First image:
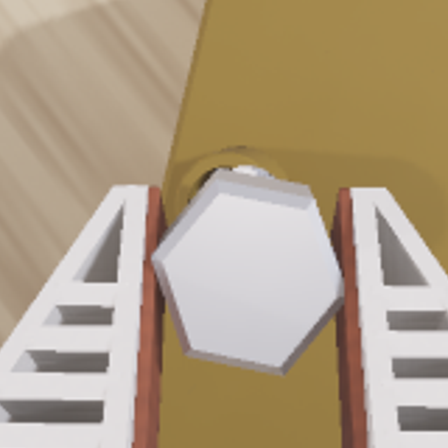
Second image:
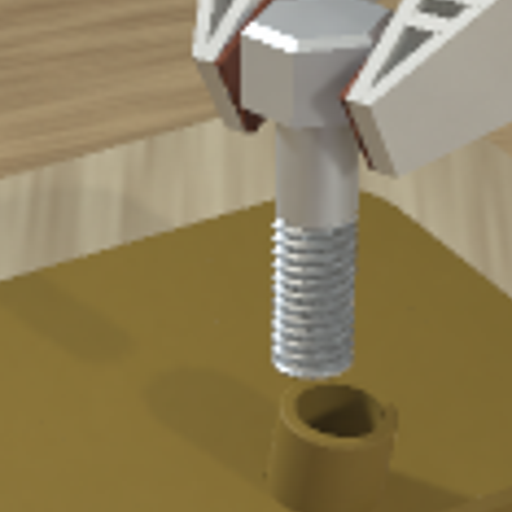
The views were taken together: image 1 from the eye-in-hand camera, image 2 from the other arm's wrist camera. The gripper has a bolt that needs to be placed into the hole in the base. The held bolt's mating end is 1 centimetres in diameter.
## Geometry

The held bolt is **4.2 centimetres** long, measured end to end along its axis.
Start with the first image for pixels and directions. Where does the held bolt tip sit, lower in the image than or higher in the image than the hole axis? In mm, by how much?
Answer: 1.4 mm higher

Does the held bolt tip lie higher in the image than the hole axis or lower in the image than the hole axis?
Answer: Higher

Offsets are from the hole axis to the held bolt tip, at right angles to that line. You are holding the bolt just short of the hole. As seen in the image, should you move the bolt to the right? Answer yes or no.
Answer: No

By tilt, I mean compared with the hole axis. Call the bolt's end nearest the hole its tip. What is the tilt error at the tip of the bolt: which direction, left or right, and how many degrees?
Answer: Left, 11°
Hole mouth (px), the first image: (226, 207)
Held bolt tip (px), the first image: (249, 203)
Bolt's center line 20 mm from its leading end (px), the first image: (249, 231)
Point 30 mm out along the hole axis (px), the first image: (167, 246)
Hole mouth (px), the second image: (339, 410)
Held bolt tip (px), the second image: (312, 362)
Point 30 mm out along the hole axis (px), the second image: (382, 195)
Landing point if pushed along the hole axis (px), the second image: (305, 399)
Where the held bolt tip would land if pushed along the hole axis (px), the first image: (256, 198)
